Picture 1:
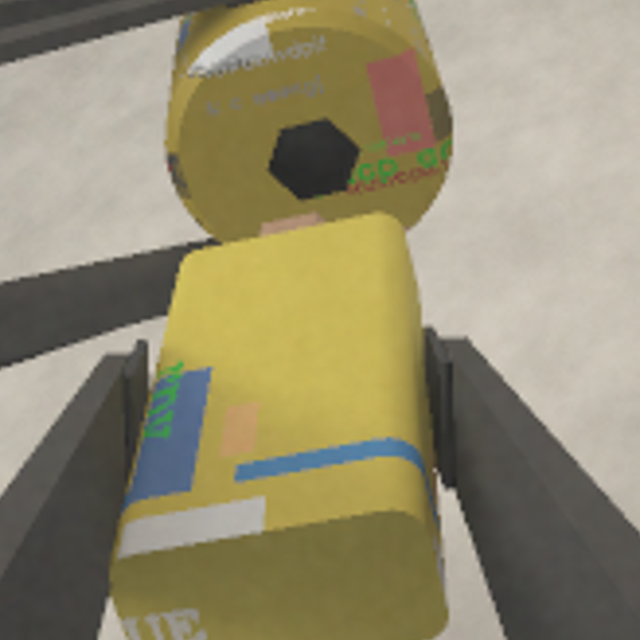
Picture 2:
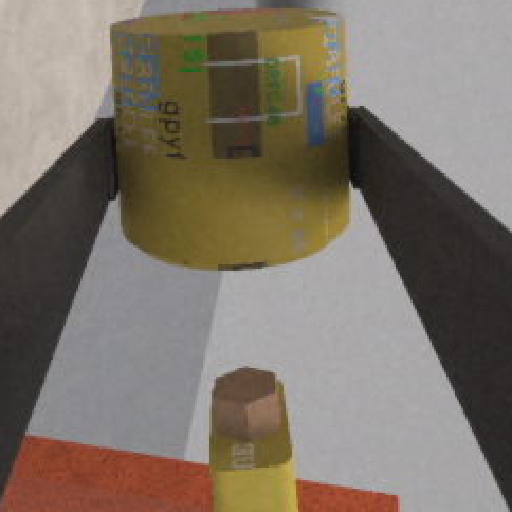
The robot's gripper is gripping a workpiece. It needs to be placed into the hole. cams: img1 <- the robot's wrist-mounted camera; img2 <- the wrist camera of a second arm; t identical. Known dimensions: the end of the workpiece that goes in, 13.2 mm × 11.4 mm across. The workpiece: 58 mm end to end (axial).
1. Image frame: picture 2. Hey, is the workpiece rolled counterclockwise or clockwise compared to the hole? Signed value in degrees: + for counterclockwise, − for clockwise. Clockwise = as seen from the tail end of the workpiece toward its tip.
0

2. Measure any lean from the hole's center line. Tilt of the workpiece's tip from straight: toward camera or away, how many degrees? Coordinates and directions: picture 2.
Away, 3°

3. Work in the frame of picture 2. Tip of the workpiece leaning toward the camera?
No

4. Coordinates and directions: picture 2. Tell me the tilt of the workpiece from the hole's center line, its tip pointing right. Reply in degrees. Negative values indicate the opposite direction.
-3

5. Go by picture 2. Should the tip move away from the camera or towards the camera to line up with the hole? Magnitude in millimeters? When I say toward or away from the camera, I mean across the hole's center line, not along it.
2 mm away

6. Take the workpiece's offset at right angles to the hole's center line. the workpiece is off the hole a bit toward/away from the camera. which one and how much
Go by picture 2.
toward, 2 mm

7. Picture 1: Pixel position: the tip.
(301, 256)

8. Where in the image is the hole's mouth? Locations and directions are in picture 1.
(313, 160)

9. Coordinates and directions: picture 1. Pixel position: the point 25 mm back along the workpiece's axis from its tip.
(293, 372)

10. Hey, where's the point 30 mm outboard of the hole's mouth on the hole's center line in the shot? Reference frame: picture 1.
(324, 271)

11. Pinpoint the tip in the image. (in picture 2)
(245, 384)

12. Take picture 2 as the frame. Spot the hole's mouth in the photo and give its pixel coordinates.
(227, 225)

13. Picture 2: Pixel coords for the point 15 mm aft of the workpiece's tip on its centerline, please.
(253, 466)

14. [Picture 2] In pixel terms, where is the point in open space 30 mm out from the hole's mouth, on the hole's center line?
(234, 384)

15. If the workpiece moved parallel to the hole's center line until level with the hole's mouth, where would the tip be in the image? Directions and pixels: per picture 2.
(238, 229)

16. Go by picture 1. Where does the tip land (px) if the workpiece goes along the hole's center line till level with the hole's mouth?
(294, 152)
